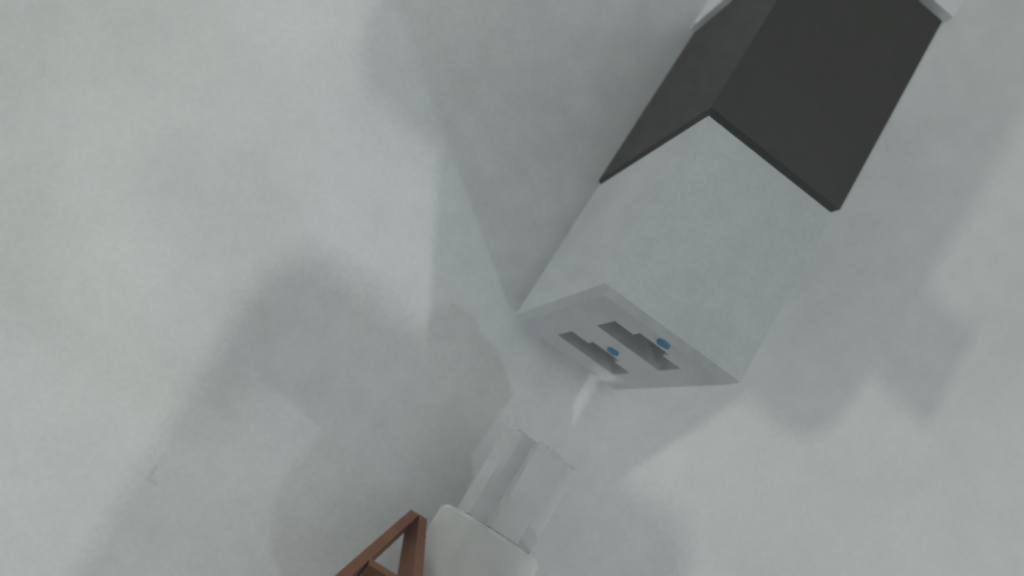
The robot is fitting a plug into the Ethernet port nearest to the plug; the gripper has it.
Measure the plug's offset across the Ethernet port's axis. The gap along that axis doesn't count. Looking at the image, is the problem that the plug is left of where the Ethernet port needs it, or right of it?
It's right of it.
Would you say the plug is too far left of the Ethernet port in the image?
No
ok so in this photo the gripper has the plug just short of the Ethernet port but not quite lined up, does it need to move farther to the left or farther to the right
farther to the left
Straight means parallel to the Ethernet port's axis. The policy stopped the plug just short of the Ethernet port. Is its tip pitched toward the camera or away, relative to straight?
Its tip is pitched away from the camera.
